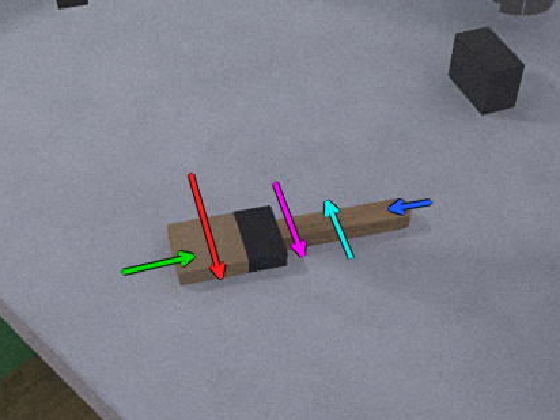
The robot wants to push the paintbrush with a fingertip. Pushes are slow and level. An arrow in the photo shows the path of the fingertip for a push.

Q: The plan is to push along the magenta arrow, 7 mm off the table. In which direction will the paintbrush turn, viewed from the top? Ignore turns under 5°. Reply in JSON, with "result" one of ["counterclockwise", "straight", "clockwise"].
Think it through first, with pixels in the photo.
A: The push goes from (275, 184) to (302, 254).
In the photo, it goes mostly down.
The center of mass is at (272, 236).
The push's line passes right of the center of mass.
Pushing down, right of the center of mass, turns it clockwise.
Answer: {"result": "clockwise"}
